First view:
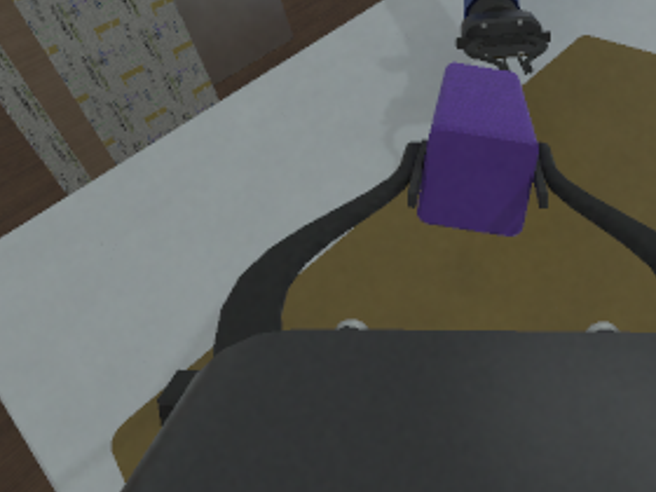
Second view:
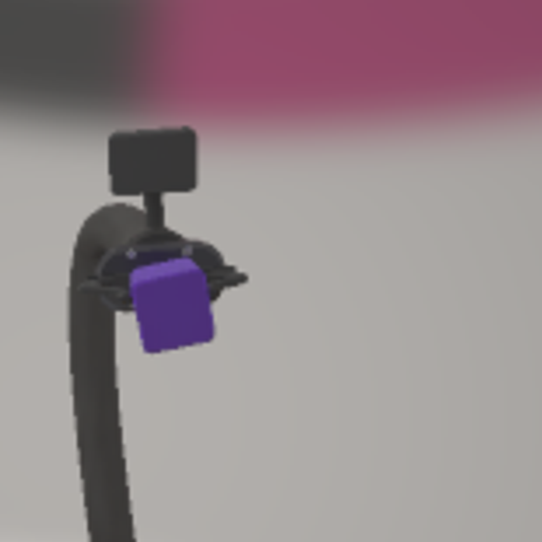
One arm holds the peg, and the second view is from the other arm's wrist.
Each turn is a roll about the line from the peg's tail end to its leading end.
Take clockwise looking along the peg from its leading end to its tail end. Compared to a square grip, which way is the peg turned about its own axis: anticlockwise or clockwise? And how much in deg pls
9° anticlockwise

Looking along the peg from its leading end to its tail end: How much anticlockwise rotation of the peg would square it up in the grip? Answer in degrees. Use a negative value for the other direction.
-9

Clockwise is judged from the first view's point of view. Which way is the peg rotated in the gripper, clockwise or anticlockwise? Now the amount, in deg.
9° clockwise

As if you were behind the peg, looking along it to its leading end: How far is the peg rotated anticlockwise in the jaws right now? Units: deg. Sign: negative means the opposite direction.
-9
